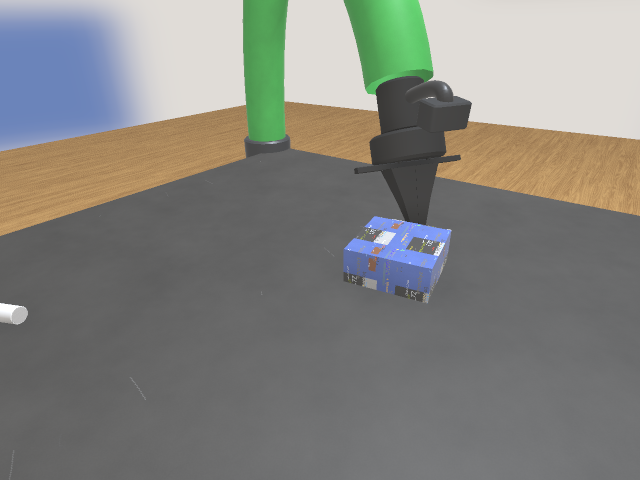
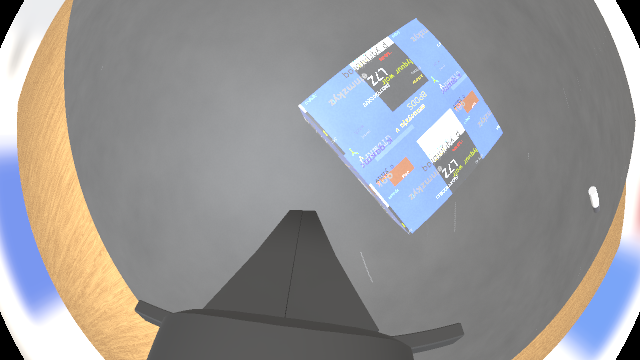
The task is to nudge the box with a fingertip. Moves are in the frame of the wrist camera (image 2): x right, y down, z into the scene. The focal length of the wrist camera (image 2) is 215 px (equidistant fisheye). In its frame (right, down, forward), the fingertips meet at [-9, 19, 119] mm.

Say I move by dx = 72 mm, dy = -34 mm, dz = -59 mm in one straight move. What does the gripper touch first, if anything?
The box
